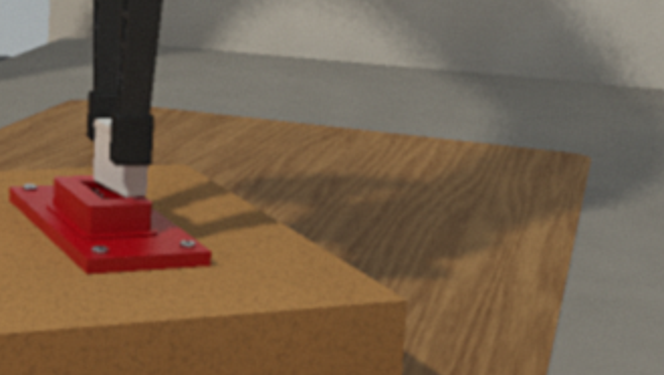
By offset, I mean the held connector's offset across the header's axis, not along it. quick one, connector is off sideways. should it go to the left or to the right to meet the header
to the left

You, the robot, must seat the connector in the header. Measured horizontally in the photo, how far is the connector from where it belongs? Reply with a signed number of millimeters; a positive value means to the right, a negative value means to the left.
+5.3 mm
